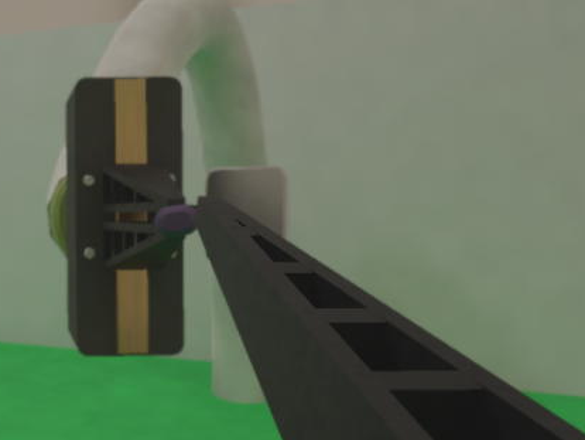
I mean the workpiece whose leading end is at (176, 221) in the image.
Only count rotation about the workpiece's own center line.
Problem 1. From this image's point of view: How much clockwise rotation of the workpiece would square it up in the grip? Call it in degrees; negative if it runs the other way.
8

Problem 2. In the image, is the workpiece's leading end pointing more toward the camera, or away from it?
toward

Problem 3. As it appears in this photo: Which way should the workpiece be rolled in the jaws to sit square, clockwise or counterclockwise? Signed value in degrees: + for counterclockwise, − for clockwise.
-8

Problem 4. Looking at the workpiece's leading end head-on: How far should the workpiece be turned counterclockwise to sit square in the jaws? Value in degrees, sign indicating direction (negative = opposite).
-8

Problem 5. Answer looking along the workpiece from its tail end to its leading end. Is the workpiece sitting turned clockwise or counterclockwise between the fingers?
clockwise
